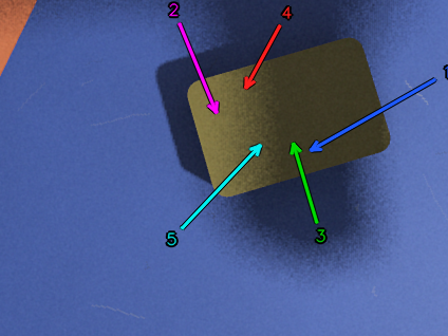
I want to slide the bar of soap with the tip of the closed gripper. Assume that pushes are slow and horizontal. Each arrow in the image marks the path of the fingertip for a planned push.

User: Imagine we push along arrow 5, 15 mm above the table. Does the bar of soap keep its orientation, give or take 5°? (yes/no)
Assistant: yes
